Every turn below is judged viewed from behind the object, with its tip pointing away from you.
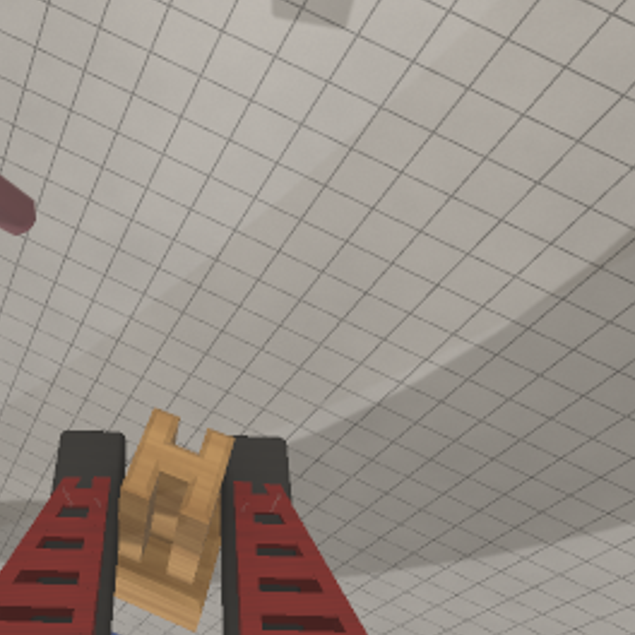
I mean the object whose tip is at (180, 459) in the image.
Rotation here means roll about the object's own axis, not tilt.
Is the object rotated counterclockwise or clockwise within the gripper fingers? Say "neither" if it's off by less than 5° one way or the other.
counterclockwise
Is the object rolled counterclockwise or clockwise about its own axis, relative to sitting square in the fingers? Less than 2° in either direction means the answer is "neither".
counterclockwise
